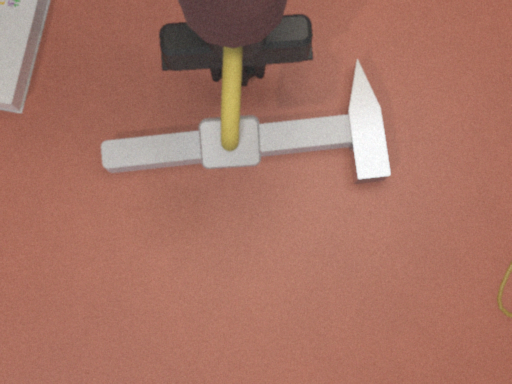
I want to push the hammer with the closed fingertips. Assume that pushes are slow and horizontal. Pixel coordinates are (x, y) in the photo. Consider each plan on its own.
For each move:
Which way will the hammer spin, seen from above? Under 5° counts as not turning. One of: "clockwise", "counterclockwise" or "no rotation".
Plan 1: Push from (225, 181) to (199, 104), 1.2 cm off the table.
clockwise
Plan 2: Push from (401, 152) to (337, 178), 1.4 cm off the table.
clockwise
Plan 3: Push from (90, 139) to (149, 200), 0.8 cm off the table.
counterclockwise
